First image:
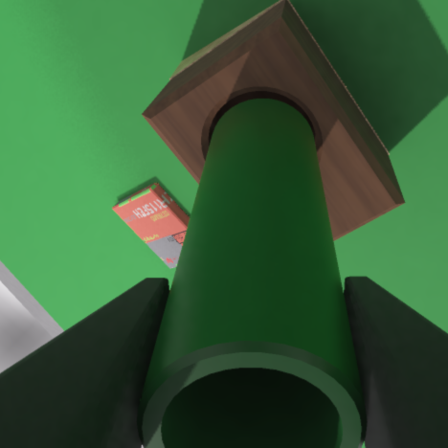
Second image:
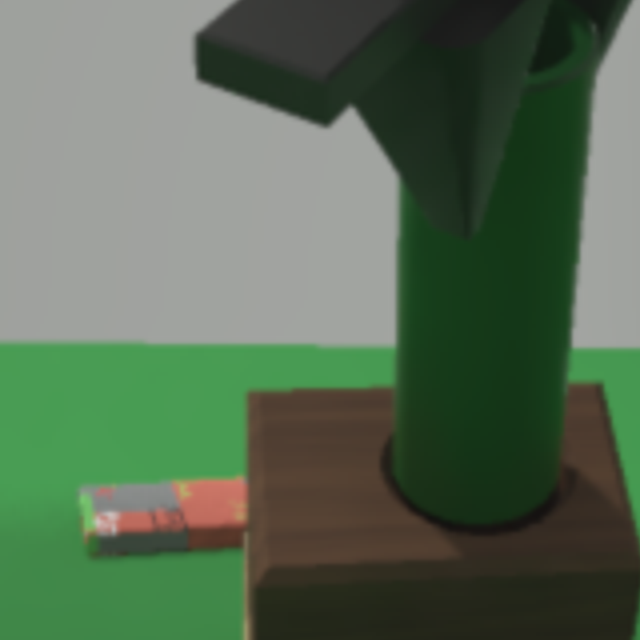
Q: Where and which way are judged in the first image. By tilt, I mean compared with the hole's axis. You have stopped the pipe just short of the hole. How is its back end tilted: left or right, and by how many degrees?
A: Right, 3°
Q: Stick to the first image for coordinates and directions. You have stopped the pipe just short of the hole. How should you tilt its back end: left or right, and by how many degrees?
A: Left, 3°
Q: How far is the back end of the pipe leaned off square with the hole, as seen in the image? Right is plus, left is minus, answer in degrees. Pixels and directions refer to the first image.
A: 3°
